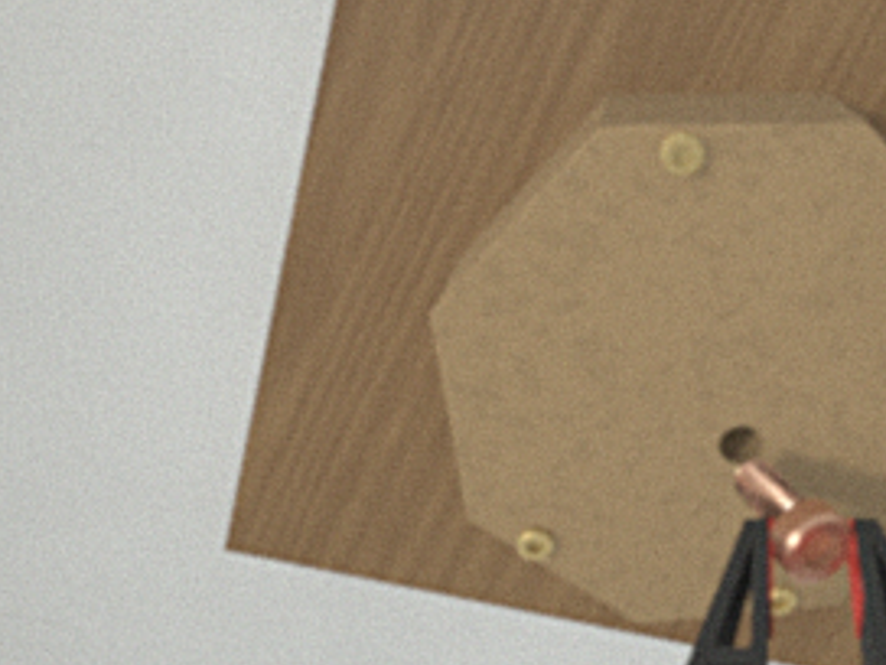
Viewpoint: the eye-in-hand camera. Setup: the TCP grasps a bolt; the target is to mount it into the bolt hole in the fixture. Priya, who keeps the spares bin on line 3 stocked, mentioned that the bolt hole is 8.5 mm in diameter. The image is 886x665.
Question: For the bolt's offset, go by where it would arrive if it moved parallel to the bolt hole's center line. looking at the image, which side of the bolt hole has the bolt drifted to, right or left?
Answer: right
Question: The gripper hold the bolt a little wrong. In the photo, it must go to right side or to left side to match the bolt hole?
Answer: Left side
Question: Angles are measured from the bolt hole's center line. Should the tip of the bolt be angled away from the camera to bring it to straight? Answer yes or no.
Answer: no
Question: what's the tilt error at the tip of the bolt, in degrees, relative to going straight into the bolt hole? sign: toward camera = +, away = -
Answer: -3°
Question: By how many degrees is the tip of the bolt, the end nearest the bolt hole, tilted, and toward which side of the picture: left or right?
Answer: 18° to the left
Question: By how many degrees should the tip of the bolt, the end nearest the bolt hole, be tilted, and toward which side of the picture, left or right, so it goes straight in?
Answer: 18° to the right
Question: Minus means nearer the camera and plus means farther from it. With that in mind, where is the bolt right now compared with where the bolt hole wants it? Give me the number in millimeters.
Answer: +2.4 mm
